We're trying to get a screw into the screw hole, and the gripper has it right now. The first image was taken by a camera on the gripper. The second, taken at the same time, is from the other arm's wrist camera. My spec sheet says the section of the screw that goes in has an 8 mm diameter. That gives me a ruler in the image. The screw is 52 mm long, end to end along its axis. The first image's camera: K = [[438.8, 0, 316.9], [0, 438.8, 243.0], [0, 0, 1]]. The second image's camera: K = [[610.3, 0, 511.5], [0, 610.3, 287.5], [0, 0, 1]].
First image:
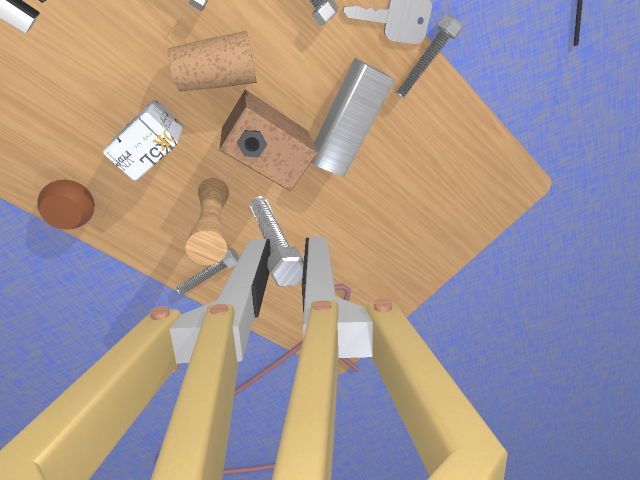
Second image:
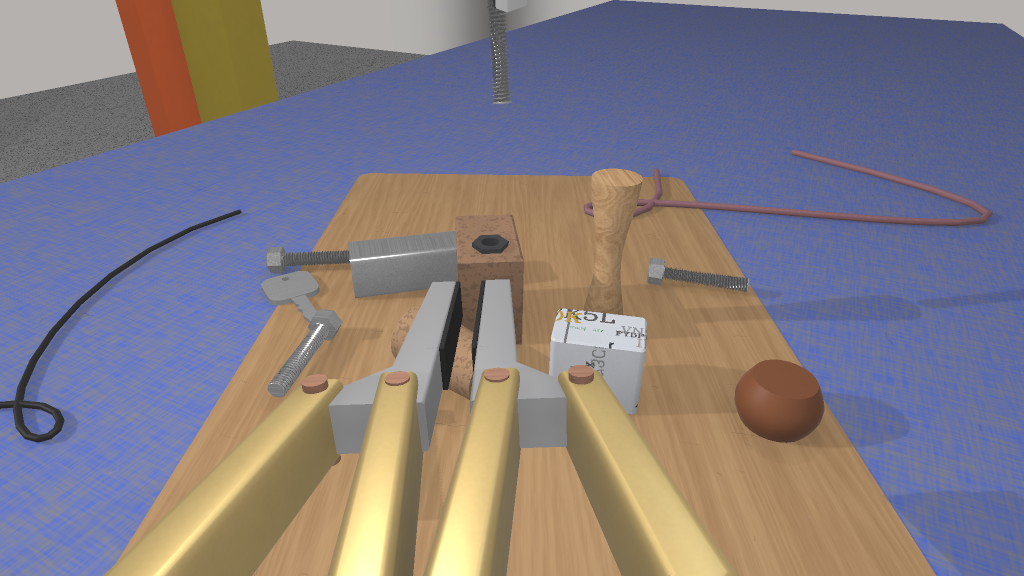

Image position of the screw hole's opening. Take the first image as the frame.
(252, 144)

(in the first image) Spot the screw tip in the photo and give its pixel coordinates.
(259, 203)

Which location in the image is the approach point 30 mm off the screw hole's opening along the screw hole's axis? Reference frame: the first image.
(253, 164)

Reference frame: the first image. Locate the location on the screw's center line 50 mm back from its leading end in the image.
(288, 270)

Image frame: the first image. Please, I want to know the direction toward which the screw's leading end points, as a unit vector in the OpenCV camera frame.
[-0.32, -0.54, 0.78]

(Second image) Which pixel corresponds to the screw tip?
(502, 103)

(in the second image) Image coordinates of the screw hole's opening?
(490, 241)

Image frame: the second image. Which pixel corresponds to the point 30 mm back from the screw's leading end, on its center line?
(497, 22)

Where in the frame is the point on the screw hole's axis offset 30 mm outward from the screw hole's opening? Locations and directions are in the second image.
(489, 177)

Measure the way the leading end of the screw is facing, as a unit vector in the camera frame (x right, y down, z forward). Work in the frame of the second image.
[0.06, 0.93, 0.36]

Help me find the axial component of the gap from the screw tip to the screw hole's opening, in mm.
59.3 mm

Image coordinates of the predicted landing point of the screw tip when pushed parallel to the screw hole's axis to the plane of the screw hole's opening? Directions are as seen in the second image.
(501, 236)

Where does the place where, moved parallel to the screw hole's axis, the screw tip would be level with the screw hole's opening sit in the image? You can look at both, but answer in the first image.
(255, 157)

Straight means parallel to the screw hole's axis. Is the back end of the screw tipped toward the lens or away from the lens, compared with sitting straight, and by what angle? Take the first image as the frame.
Away from the lens, 4°

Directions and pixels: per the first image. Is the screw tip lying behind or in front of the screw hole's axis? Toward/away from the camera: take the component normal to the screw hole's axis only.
Behind

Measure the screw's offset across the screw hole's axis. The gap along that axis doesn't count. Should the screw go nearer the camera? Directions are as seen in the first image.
Yes

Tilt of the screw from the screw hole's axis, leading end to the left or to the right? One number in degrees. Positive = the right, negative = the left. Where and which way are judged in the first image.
-10

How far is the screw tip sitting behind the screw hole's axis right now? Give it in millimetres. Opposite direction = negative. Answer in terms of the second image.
5.7

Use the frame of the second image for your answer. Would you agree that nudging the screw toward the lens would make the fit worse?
No
